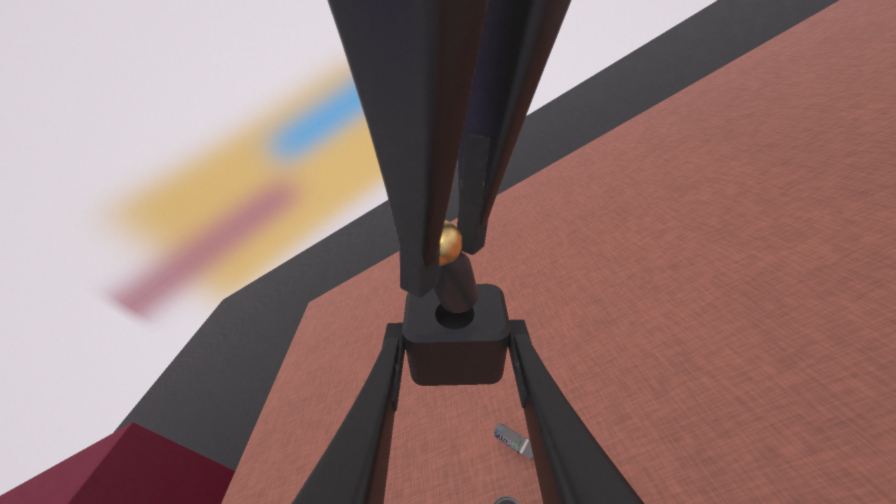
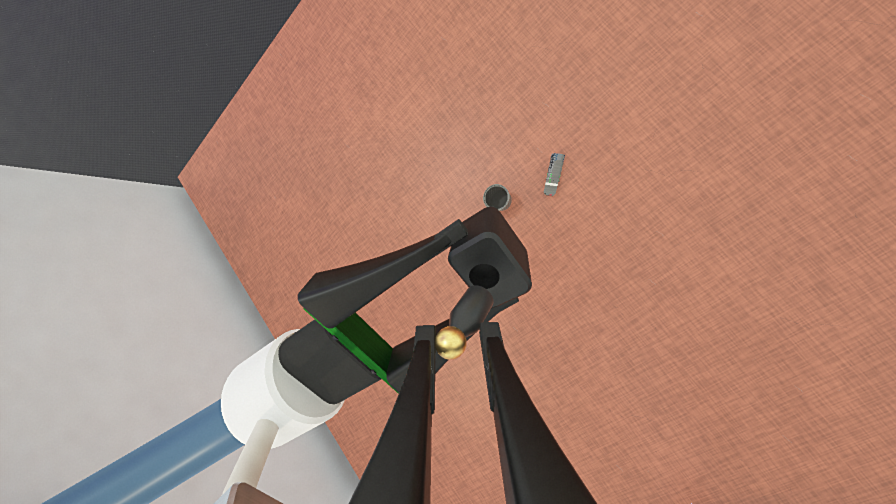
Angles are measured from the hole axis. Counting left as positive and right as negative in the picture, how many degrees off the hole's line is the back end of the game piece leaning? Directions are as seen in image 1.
10°
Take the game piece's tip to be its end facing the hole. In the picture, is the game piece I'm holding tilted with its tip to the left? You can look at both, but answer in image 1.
No
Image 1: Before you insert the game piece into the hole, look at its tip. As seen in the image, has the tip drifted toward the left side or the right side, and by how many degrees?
The right side, 10 degrees
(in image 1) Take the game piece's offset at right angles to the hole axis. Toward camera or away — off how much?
3.0 mm toward the camera.
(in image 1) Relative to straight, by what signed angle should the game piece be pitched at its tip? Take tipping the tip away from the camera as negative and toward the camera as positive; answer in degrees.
+15°
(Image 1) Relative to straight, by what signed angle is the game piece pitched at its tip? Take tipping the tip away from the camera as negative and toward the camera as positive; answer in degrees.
-15°
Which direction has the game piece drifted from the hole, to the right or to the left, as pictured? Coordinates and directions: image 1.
It has drifted to the right.
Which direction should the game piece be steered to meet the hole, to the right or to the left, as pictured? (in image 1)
It should be steered to the left.
